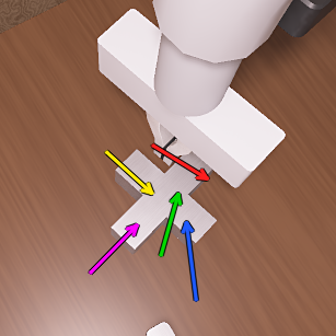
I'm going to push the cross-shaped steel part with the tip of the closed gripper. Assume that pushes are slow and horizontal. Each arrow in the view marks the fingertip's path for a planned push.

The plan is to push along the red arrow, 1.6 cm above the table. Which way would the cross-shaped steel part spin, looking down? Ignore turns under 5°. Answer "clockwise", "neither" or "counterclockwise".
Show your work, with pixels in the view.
The push goes from [153, 145] to [207, 178].
In the view, it goes mostly right.
The center of mass is at [163, 199].
The push's line passes above the center of mass.
Pushing right, above the center of mass, turns it clockwise.
Answer: clockwise
